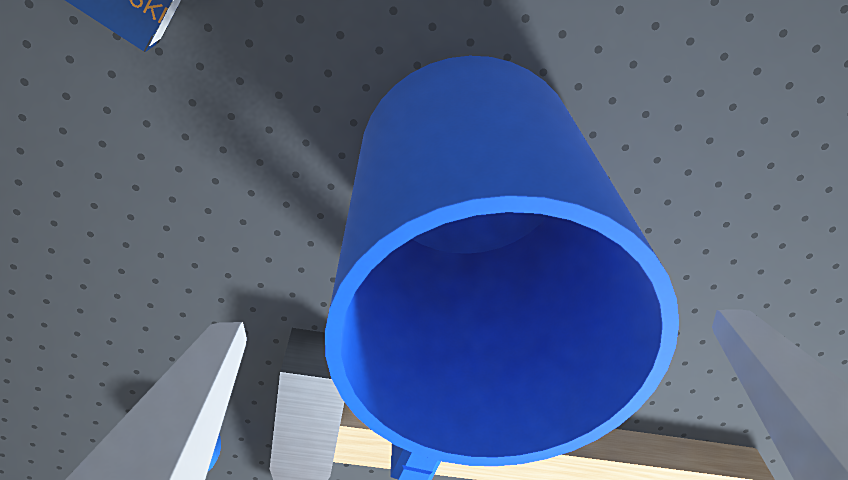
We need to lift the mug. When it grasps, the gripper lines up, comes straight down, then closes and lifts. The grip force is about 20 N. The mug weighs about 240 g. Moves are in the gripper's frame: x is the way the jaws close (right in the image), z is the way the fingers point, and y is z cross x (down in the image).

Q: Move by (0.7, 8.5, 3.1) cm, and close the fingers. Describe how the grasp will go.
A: The fingers miss it, and close on air.

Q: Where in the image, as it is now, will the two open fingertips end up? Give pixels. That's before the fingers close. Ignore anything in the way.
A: (340, 475) and (636, 468)

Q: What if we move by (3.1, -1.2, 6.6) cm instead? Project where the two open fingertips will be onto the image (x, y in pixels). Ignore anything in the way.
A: (403, 139) and (736, 131)
